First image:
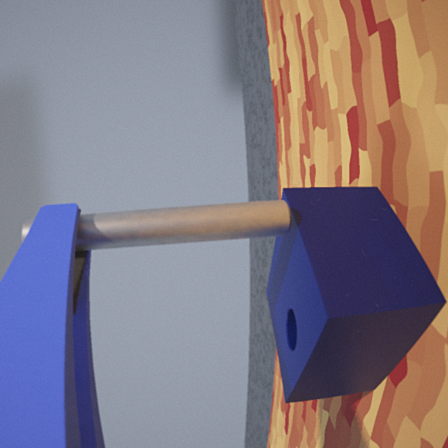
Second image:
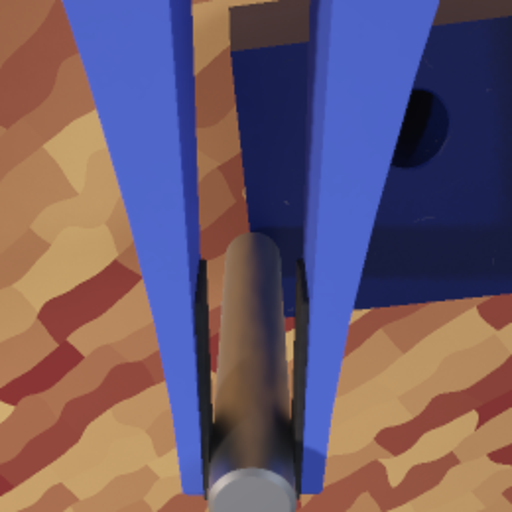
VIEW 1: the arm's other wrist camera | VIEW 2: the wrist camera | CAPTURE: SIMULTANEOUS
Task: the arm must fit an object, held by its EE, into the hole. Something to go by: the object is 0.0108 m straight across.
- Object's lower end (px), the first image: (285, 217)
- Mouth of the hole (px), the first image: (291, 329)
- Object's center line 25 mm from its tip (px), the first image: (204, 223)
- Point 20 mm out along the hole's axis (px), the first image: (231, 334)
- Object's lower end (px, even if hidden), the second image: (252, 257)
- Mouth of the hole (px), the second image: (410, 130)
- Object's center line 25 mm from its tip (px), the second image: (252, 312)
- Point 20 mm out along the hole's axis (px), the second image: (432, 169)
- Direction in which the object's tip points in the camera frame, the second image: [0.02, -0.59, 0.81]
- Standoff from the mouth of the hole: 2.5 mm
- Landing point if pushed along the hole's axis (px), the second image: (252, 251)
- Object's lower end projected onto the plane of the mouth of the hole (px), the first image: (293, 217)

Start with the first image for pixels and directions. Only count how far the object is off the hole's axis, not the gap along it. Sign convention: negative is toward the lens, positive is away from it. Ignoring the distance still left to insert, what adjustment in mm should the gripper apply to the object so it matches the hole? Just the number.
10.7

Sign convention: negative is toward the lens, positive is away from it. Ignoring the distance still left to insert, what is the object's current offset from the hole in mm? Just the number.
-10.7

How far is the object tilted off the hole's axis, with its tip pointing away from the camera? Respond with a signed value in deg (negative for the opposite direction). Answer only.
3

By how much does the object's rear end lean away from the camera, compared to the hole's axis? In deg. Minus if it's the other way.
-3

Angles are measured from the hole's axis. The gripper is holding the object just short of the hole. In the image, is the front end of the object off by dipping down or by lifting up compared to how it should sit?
up
